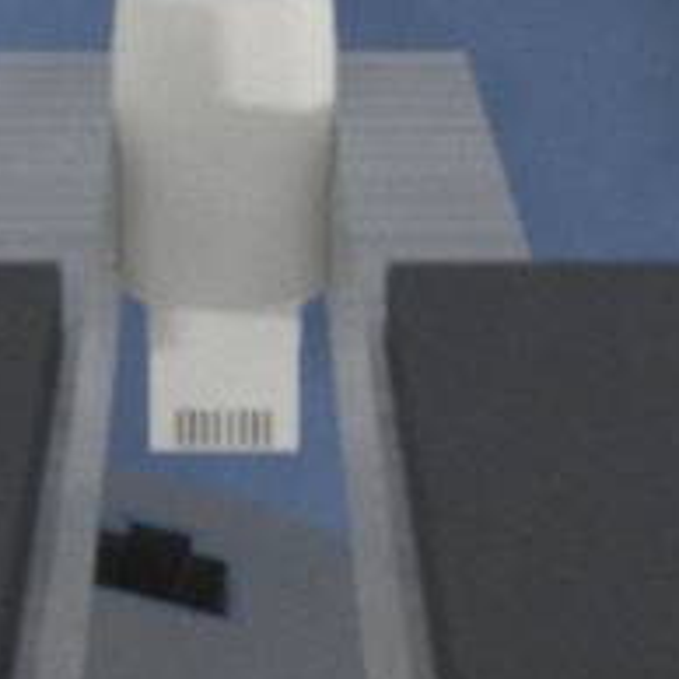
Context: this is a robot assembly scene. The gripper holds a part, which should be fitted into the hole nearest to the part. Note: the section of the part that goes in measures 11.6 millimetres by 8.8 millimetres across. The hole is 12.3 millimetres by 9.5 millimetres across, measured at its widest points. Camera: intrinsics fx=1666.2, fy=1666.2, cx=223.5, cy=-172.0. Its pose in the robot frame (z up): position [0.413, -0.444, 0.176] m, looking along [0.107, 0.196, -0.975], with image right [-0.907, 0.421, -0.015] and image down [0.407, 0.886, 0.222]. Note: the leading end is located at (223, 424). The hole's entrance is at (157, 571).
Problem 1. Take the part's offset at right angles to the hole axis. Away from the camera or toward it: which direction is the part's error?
Away from the camera.
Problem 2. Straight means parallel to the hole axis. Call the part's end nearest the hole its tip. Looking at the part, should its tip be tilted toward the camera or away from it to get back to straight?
toward
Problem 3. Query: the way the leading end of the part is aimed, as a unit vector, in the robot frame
[0.42, 0.90, -0.08]
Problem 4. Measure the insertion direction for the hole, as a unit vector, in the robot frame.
[0.66, 0.75, 0.00]
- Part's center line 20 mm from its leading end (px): (223, 207)
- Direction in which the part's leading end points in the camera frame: [0.00, 0.95, 0.30]
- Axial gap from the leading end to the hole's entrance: 0.0143 m
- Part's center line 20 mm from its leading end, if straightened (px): (294, 207)
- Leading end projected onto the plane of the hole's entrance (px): (176, 571)
